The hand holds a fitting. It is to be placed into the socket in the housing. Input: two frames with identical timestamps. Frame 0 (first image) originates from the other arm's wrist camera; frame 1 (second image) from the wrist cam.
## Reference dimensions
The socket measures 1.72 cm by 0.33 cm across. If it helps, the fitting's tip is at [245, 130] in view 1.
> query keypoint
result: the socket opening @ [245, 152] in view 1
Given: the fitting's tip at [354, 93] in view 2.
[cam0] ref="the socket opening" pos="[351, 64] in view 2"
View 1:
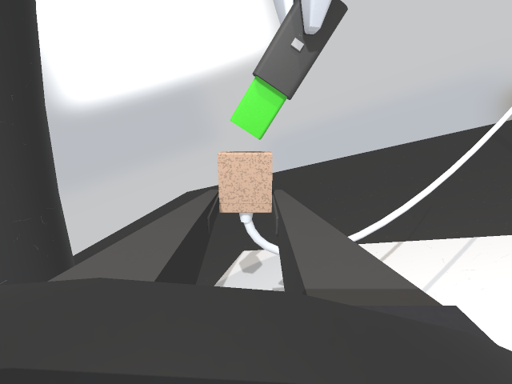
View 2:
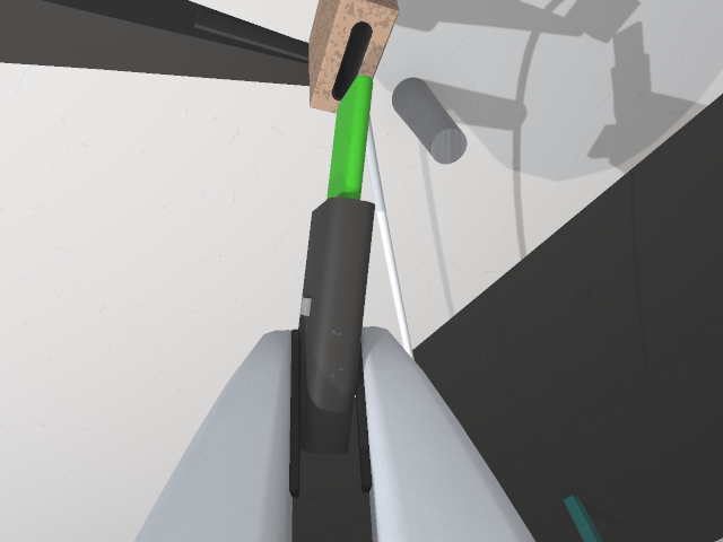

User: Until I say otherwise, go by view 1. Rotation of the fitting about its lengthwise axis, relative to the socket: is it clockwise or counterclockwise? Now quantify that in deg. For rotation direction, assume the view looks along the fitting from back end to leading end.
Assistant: counterclockwise, 1°
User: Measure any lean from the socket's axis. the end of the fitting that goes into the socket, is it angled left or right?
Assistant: left
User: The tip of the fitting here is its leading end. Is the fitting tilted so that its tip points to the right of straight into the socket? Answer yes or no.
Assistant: no
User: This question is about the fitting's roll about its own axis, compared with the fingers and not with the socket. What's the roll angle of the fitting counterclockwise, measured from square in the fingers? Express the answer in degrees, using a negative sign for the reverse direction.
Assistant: -13
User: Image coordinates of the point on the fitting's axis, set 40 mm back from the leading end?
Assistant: [293, 50]
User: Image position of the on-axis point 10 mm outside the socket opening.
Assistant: [245, 130]
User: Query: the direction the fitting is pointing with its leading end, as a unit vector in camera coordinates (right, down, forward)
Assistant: [-0.54, 0.82, 0.20]
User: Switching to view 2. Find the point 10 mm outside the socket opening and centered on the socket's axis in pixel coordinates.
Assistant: [354, 93]
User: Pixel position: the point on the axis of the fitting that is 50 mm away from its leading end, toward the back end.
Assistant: [324, 355]
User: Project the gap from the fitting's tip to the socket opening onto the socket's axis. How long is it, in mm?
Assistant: 10 mm
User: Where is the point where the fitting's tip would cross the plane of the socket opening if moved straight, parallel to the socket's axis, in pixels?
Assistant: [351, 64]
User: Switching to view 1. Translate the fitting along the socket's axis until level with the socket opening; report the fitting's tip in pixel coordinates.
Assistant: [245, 152]
